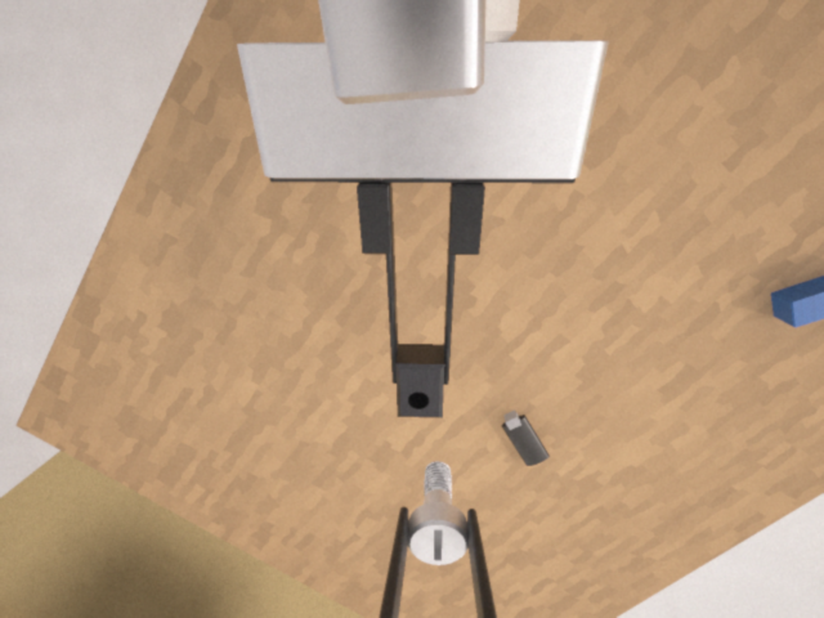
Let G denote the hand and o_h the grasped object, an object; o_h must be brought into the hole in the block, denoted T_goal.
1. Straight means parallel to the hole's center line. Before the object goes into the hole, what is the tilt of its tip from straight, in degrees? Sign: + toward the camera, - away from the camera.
-5°
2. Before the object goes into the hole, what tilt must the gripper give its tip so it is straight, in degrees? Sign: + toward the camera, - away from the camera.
+5°
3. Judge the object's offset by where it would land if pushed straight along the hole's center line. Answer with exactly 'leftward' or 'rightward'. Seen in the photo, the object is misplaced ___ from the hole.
rightward
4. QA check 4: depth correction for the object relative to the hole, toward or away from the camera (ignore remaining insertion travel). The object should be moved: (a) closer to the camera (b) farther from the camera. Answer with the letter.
b
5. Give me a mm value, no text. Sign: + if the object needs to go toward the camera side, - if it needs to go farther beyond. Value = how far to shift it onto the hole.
-2.5
